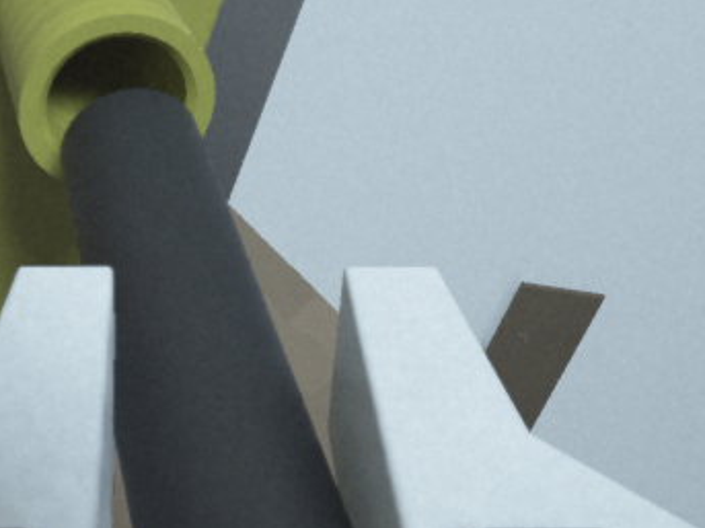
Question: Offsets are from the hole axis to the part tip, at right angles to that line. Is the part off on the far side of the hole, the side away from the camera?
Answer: Yes
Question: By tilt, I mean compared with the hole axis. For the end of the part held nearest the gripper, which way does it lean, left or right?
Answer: left
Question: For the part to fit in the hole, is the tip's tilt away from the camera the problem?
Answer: No
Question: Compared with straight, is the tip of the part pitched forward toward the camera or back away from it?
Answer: The tip is pitched forward toward the camera.
